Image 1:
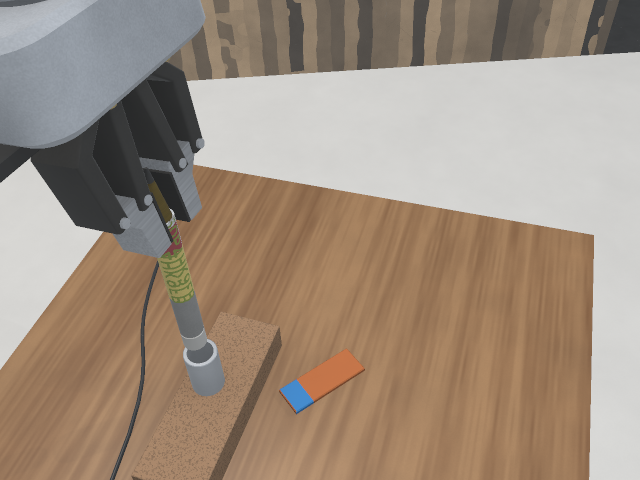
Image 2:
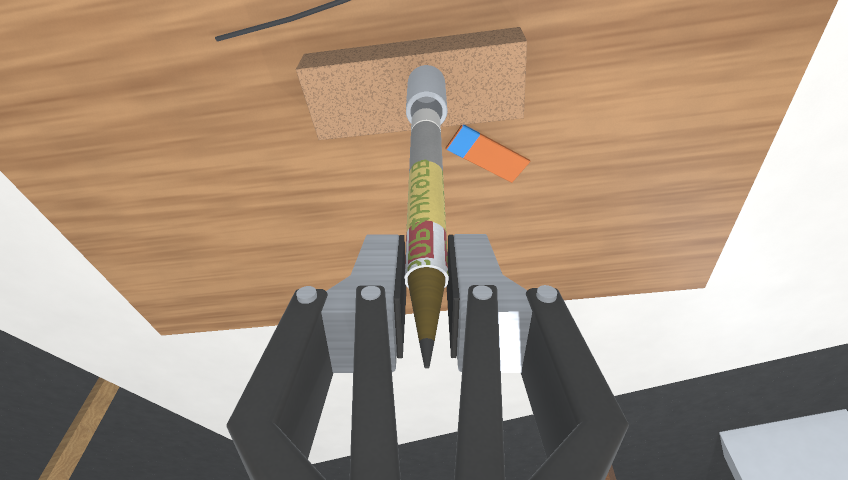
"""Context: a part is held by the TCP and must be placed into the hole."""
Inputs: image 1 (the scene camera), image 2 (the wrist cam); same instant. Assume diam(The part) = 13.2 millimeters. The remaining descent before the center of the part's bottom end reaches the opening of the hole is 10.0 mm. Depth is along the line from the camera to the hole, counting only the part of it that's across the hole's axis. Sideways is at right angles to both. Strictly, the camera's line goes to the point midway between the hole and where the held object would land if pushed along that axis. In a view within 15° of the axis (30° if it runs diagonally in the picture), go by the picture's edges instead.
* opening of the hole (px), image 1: (200, 351)
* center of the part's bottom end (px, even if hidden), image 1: (195, 341)
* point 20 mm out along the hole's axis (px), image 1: (194, 330)
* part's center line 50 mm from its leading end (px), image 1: (178, 283)
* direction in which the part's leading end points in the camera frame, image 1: [0.03, 0.70, 0.72]
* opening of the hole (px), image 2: (426, 112)
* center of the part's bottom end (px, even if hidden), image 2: (425, 120)
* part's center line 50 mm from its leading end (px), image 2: (426, 186)
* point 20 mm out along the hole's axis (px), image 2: (426, 133)
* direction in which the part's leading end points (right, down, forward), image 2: [0.00, -0.69, 0.73]
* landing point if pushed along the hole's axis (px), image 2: (425, 110)
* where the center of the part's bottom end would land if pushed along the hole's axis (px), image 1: (198, 351)
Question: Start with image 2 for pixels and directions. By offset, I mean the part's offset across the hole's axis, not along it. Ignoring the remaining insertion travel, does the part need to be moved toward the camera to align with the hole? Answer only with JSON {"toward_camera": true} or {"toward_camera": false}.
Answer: {"toward_camera": false}
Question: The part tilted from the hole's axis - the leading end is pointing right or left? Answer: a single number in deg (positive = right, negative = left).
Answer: 0
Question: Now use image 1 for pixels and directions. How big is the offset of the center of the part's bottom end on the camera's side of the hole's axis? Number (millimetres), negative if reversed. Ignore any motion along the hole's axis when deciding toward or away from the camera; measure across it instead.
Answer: -0.3
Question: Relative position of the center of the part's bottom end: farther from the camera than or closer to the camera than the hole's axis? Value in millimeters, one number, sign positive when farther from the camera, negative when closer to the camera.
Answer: 0.3
